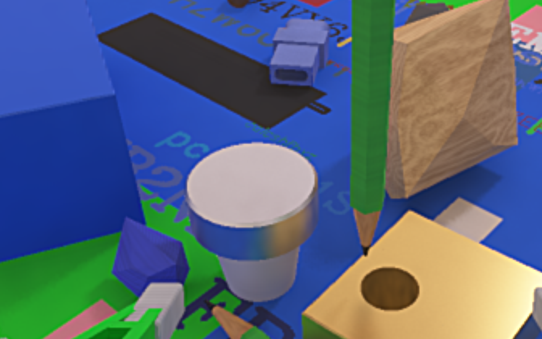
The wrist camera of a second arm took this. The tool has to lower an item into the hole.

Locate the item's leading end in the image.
(365, 255)
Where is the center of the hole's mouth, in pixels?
(389, 288)
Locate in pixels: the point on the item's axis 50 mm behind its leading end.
(369, 125)
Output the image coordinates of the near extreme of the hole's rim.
(389, 310)
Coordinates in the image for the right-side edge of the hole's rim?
(419, 289)
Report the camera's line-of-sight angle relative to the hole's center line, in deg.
42.7 degrees
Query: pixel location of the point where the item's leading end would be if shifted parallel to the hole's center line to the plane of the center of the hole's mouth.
(364, 279)
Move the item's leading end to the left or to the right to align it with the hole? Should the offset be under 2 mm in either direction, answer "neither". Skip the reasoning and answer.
Right
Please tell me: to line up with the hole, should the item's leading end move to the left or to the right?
Right
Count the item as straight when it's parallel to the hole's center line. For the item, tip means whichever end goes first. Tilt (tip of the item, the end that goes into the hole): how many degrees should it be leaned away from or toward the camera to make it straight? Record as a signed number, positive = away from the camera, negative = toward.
-5.2°
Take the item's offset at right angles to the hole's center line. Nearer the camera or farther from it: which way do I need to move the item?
Nearer the camera.
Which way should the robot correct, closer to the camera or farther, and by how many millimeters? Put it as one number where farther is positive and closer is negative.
-3.2 mm
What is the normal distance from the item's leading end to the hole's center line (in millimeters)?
8.4 mm
